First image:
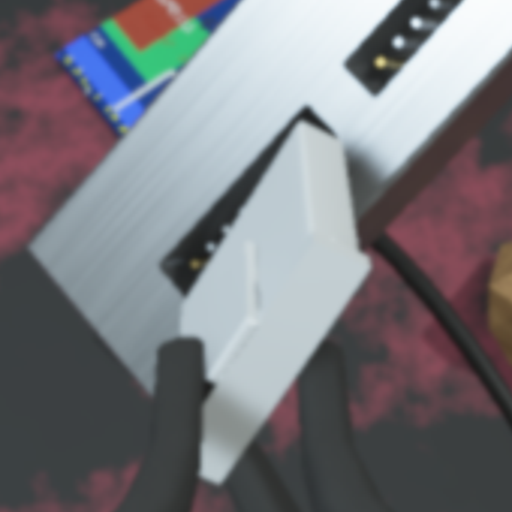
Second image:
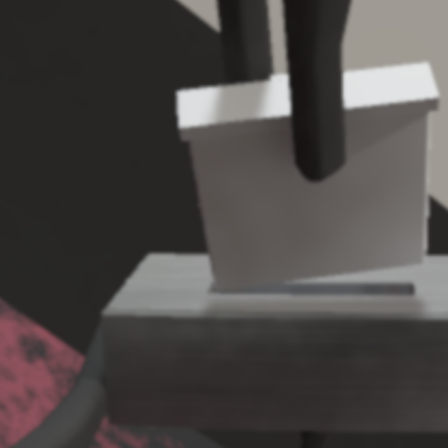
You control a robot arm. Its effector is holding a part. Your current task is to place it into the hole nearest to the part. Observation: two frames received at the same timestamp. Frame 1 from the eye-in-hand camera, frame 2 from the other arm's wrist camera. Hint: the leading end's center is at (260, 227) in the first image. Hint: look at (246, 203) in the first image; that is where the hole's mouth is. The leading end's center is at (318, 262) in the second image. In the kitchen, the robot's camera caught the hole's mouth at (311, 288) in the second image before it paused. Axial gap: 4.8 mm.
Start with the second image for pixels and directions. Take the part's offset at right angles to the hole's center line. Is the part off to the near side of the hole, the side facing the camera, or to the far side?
near
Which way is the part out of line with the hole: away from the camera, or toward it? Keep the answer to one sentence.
It is out of line toward the camera.
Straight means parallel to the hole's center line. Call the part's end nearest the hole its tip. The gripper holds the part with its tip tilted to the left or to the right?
The tip is tilted to the right.
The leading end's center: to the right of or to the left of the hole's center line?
Right
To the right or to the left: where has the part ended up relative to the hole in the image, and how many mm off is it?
To the right, 1 mm
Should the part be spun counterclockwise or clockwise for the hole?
Clockwise
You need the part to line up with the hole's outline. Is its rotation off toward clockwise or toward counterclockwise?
It's off toward counterclockwise.
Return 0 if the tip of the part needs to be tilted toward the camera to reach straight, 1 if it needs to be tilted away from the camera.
0
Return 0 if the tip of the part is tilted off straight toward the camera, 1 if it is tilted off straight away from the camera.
1
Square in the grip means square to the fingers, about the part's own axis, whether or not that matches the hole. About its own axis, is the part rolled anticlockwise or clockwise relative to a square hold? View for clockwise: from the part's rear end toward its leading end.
Clockwise
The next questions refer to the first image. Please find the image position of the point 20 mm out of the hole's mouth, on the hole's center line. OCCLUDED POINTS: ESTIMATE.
(163, 216)
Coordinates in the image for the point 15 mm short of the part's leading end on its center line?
(262, 295)
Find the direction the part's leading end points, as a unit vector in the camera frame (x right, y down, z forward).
[0.01, -0.34, 0.94]
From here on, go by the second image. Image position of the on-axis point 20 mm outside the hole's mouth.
(309, 140)
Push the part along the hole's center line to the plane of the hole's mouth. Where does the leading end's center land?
(319, 298)
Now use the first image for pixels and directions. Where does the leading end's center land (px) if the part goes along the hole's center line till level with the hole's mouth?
(277, 223)
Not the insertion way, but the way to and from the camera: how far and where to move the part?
4 mm farther from the camera
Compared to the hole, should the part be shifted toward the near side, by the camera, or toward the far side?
Toward the far side, 4 mm.
